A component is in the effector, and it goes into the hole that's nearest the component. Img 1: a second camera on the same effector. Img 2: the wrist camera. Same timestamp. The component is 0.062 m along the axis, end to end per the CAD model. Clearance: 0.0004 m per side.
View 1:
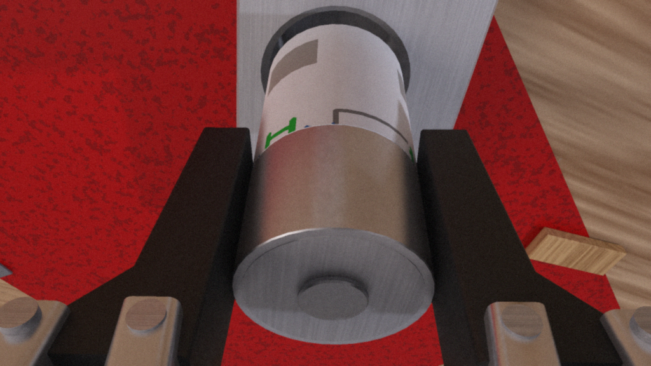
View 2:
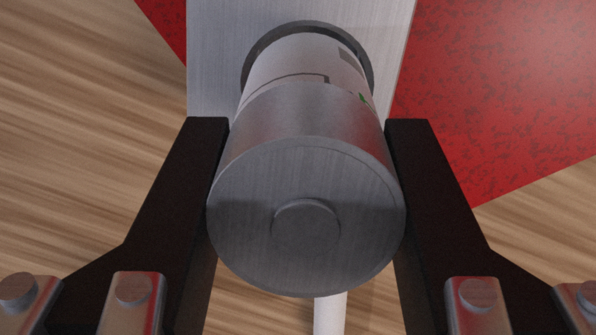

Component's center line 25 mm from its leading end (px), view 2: (306, 131)
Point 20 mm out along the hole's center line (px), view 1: (334, 124)
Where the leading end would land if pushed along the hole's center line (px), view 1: (335, 78)
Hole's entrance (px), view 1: (335, 78)
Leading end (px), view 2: (306, 92)
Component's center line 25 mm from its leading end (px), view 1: (334, 151)
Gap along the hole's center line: 3 mm
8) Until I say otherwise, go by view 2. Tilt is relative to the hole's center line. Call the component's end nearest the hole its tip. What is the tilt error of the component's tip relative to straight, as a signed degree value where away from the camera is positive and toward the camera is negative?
+2°
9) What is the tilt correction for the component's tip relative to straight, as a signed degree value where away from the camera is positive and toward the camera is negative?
-2°
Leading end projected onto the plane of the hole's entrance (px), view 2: (306, 87)
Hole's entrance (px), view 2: (307, 87)
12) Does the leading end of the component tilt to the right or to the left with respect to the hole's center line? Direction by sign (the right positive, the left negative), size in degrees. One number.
0
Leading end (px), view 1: (335, 85)
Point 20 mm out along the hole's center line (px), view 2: (306, 118)
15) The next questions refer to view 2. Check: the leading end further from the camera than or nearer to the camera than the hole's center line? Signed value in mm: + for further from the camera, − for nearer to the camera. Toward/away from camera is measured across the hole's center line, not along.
0
